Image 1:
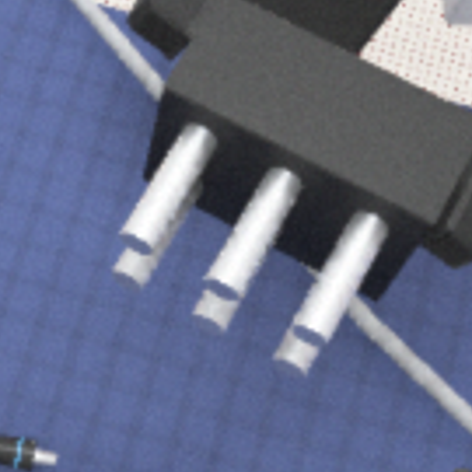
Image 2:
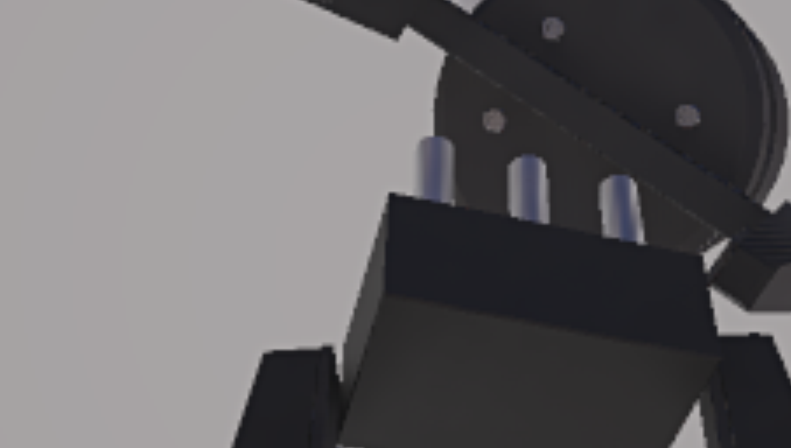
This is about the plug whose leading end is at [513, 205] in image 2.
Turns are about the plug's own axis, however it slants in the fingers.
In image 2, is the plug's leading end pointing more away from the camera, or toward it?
Away
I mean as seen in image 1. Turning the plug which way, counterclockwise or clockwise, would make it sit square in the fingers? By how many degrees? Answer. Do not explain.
Clockwise, 18 degrees
